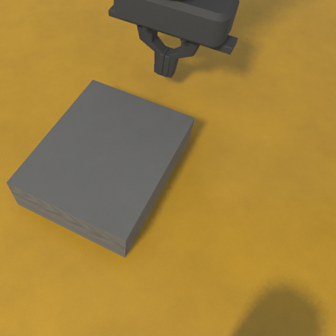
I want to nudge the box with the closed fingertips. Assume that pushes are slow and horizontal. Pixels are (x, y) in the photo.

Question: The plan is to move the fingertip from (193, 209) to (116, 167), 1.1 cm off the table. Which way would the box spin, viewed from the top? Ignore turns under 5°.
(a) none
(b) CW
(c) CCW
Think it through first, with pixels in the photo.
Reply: In the photo, it goes mostly left.
The center of mass is at (107, 160).
The push's line passes through the center of mass.
Pushing left, through the center of mass, slides it with almost no turn.
Answer: a
